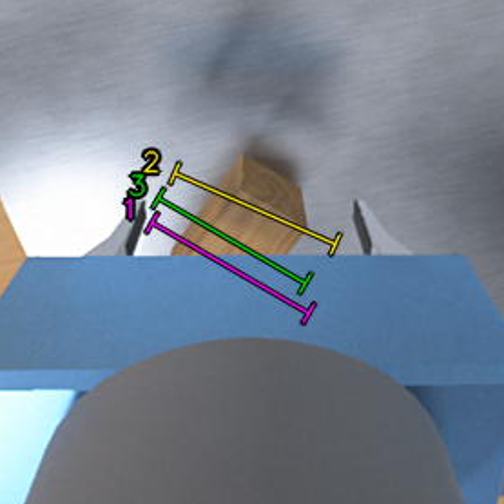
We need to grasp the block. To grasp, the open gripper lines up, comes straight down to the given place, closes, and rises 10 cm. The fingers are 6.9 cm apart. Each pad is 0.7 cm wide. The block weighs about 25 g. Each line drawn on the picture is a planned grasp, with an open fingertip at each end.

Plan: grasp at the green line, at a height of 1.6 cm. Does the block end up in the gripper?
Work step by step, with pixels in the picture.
Open fingertips: (158, 198) and (305, 283)
Way in: clear.
The fingers overlap it by 1.1 cm from their tips.
Width at the pads: 2.8 cm
Once gripped, the pads press on it head-on.
Weight: about 25 g
Center of mass: (234, 239), 0.1 cm horizontally from the middle of where it's gripped
The pads can hold that.
Answer: Yes.
